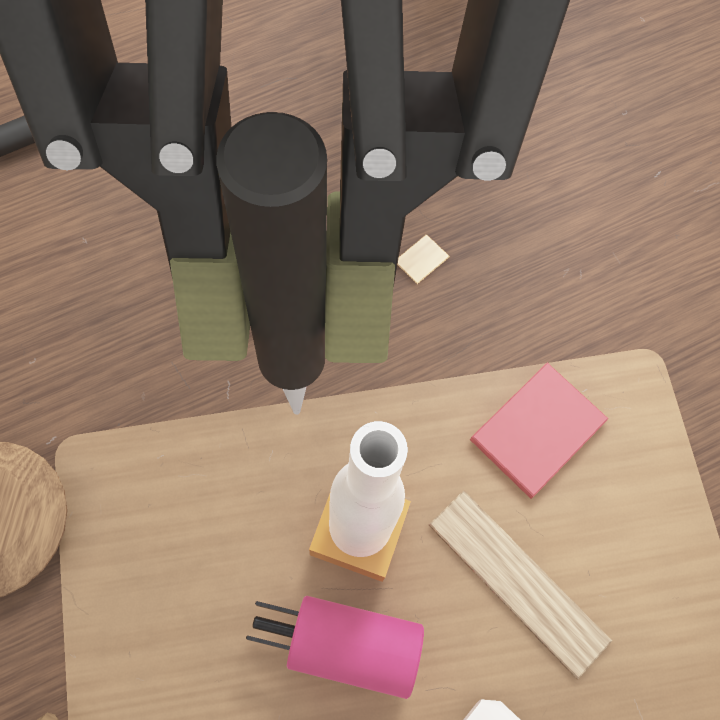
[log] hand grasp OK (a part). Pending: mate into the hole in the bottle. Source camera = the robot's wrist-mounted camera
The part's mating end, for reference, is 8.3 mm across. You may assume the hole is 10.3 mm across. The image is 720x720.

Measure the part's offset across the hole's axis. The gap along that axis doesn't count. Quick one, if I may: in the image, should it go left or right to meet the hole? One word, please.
right
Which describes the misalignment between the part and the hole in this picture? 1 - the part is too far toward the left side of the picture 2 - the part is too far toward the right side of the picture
1
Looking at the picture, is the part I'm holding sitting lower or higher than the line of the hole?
higher
